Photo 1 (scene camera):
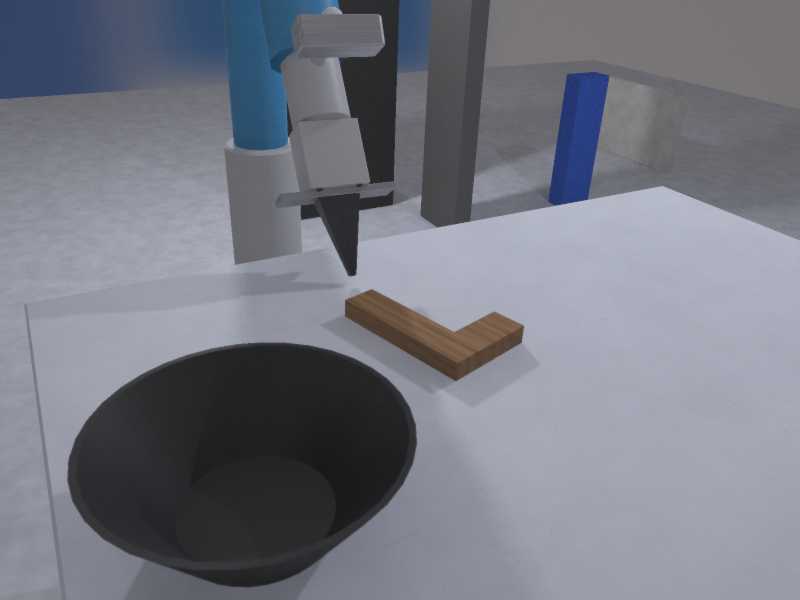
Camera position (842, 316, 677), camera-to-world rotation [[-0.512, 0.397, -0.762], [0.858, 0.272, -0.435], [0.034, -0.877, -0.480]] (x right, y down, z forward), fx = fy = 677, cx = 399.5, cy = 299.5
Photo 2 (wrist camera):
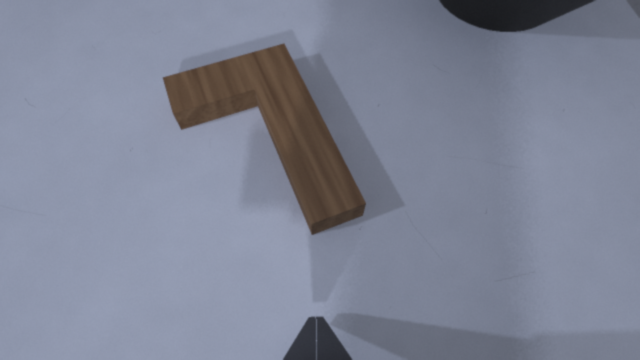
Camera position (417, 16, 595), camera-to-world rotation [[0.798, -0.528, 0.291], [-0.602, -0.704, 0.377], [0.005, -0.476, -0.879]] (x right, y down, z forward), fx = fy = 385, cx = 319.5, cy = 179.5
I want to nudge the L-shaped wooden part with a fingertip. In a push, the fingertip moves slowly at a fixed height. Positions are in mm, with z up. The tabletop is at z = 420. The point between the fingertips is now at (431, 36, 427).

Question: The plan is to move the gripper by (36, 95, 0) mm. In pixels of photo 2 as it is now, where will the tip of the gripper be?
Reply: (262, 128)

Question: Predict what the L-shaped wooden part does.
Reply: It slides along with almost no turn.

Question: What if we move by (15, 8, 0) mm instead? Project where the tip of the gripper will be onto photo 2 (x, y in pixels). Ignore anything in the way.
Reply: (333, 283)

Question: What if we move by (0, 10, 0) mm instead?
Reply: (301, 300)
